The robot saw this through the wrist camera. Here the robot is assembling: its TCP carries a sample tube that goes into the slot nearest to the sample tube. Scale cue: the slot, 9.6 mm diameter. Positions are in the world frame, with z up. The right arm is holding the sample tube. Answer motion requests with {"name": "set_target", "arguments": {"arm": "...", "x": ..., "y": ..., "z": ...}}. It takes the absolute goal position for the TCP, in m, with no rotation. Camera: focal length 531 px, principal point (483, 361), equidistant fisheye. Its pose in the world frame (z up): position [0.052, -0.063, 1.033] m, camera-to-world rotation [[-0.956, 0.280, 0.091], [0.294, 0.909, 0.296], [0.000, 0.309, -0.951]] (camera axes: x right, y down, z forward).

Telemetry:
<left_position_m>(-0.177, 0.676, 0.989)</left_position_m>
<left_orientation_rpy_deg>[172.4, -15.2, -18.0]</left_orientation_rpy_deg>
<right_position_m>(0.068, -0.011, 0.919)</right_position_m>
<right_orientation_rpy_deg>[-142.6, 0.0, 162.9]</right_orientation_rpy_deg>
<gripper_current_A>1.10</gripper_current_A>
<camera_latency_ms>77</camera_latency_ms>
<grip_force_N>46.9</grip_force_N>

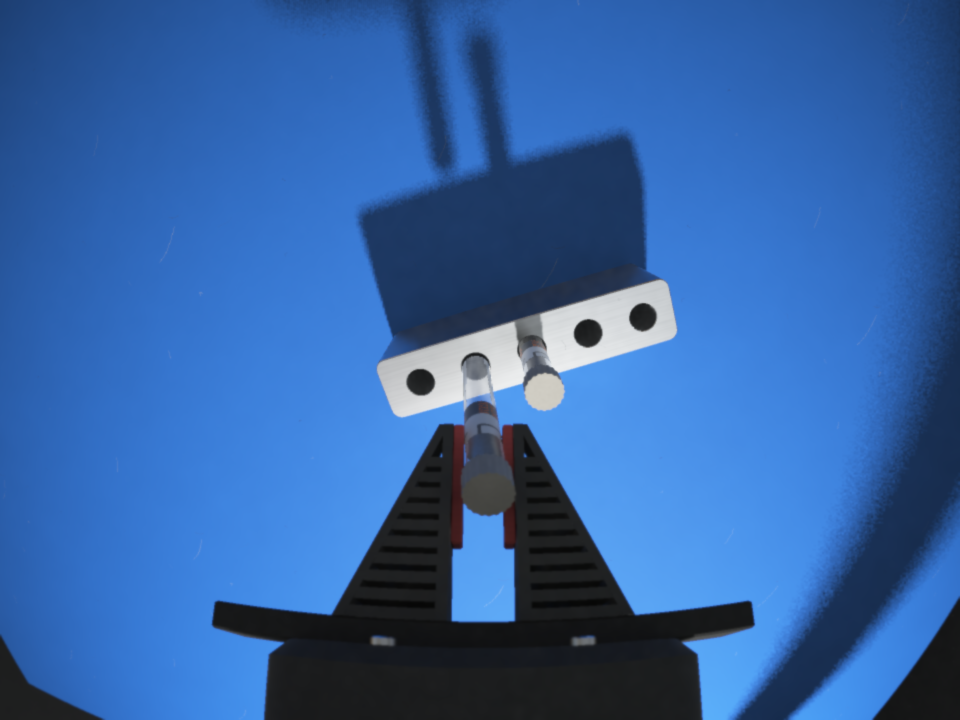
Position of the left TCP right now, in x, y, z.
(-0.177, 0.676, 0.989)
